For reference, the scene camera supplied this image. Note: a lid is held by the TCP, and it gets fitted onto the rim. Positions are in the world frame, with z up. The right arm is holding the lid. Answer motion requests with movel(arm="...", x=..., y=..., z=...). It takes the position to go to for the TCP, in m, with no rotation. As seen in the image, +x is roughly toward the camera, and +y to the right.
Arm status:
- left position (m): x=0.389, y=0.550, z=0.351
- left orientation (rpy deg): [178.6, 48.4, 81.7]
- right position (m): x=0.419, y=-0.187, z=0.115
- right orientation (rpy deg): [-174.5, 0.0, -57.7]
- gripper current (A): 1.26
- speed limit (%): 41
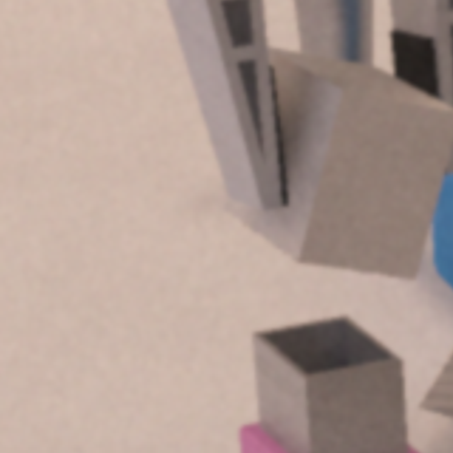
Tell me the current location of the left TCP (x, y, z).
x=0.389, y=0.550, z=0.351
